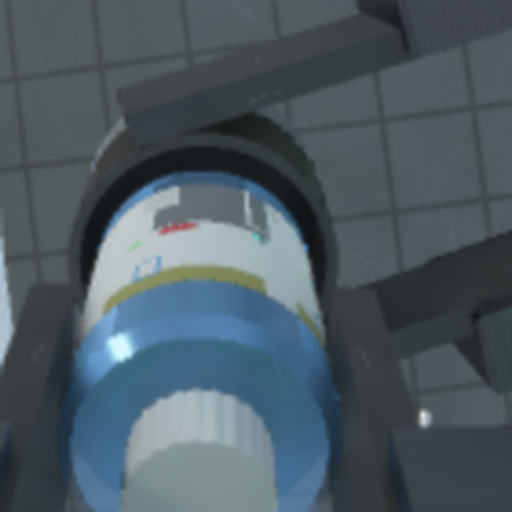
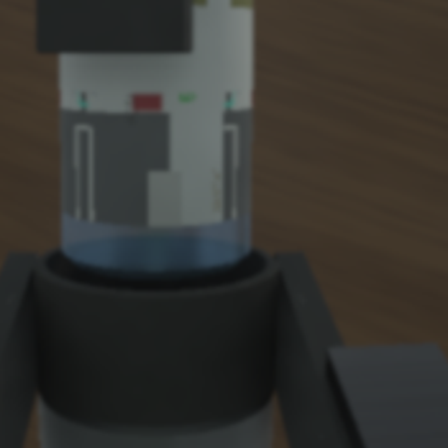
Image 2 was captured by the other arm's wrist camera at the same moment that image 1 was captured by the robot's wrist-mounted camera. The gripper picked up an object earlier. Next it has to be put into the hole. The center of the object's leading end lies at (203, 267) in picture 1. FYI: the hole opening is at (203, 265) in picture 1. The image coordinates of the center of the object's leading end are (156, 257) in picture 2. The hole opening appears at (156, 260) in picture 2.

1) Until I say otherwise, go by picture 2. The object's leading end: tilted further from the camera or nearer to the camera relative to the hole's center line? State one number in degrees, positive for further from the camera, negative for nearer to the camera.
0
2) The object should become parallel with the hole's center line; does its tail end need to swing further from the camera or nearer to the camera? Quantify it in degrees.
0 deg
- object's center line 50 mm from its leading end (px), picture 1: (200, 407)
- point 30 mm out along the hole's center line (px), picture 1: (201, 340)
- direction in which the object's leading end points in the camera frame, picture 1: [0.01, -0.23, 0.97]
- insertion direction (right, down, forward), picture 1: [0.01, -0.23, 0.97]
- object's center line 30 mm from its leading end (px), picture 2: (156, 91)
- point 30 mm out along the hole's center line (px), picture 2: (156, 94)
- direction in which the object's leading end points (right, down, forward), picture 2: [0.00, 0.99, 0.10]
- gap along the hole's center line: 0.06 cm
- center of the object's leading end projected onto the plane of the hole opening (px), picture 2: (156, 260)
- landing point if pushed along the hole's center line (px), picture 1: (203, 265)
